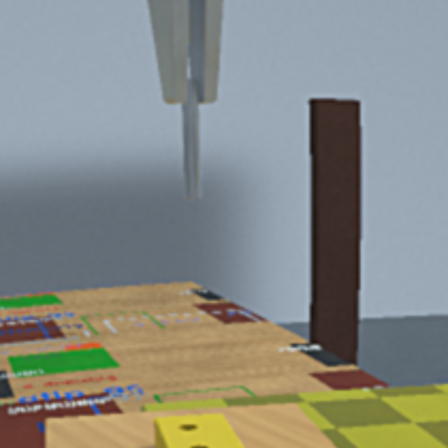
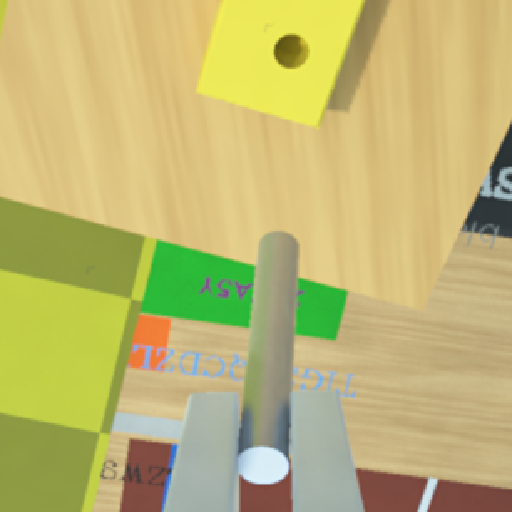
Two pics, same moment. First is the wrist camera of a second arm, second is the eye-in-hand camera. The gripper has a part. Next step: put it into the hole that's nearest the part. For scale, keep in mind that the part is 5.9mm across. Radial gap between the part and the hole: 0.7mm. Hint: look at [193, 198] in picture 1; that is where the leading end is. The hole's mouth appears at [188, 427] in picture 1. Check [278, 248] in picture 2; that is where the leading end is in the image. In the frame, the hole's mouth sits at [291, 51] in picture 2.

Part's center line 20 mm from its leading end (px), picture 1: [191, 141]
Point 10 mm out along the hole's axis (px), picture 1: [187, 401]
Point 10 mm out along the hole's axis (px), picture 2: [292, 69]
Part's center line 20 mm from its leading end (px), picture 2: [271, 338]
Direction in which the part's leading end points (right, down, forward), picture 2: [0.05, -0.65, 0.76]
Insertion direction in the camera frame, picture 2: [0.00, -0.57, 0.82]
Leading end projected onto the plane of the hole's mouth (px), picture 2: [274, 45]
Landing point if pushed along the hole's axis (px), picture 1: [197, 426]
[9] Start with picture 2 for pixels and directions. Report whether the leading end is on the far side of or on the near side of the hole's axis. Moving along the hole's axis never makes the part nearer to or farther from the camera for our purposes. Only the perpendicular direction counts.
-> Near side
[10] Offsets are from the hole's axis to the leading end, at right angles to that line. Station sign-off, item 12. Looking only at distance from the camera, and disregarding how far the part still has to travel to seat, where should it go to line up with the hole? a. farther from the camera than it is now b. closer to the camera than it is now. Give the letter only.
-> a
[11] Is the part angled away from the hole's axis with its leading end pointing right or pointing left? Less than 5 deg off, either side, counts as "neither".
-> neither
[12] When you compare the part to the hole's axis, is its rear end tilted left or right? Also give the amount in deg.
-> 3 deg left
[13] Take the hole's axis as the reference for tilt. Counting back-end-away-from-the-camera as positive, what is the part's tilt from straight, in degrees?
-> 5 degrees
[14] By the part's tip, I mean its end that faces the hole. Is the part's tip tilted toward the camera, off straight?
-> Yes.
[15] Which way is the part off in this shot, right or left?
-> It's off to the left.
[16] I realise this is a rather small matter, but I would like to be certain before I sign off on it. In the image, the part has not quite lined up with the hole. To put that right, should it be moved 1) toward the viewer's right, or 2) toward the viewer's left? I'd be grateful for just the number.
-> 1
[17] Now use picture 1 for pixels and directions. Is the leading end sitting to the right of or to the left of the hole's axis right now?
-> Right
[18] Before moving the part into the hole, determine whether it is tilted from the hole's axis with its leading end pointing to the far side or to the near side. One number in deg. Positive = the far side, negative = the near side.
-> -6
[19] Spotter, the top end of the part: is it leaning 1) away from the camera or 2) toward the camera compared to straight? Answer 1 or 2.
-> 1
